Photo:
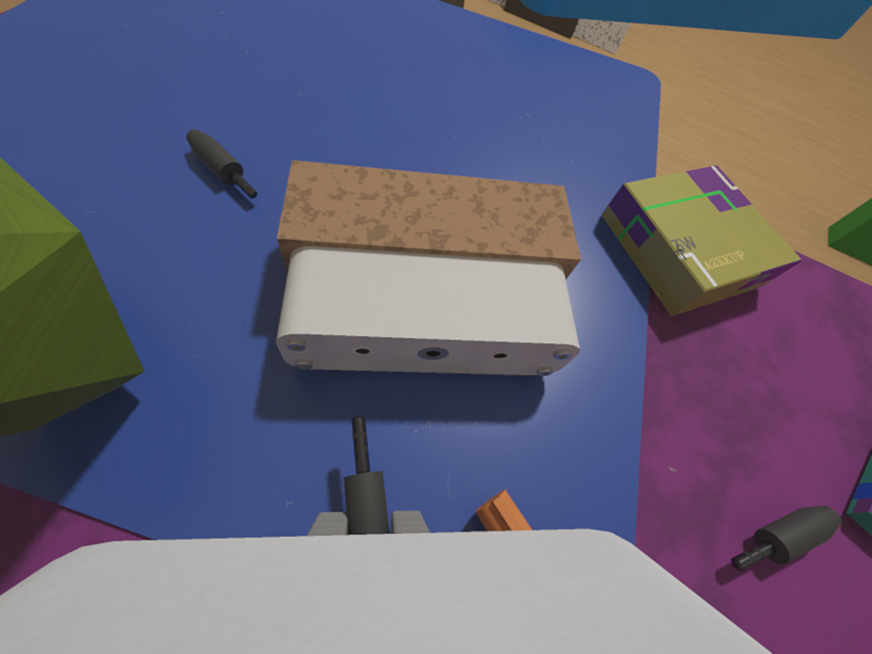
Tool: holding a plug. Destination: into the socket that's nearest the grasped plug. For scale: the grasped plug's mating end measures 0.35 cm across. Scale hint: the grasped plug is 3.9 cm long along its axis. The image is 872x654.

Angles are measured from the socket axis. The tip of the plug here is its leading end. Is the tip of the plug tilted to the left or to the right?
The tip is tilted to the left.

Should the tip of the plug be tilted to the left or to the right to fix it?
The tip should be tilted to the right.

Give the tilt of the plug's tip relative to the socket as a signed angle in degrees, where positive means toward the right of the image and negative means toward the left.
-9°

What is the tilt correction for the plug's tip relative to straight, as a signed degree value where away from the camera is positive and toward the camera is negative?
+4°
